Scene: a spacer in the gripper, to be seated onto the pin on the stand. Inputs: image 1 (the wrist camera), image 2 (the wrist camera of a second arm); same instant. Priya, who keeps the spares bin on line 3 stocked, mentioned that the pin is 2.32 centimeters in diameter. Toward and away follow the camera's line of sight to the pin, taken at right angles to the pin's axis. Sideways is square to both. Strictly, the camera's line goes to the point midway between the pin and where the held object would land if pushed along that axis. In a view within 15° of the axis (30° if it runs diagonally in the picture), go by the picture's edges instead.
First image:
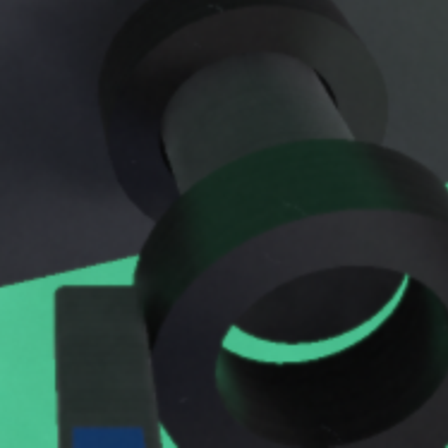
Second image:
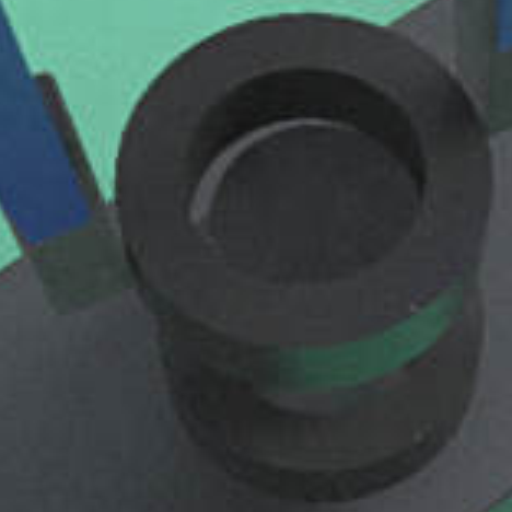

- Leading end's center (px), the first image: (301, 279)
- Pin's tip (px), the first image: (310, 267)
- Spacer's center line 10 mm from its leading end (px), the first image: (331, 350)
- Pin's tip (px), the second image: (317, 218)
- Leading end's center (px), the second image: (306, 222)
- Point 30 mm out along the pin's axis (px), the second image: (311, 76)
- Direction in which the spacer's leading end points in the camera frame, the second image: [-0.03, 0.48, 0.88]
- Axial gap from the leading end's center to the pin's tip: 1 mm
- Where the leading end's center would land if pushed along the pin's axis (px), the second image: (306, 227)
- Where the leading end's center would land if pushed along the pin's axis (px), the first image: (297, 271)
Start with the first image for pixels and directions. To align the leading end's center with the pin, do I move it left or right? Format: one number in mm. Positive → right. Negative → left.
2
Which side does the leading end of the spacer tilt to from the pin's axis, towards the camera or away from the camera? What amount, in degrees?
0 deg
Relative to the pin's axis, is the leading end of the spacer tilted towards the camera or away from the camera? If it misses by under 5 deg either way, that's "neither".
neither
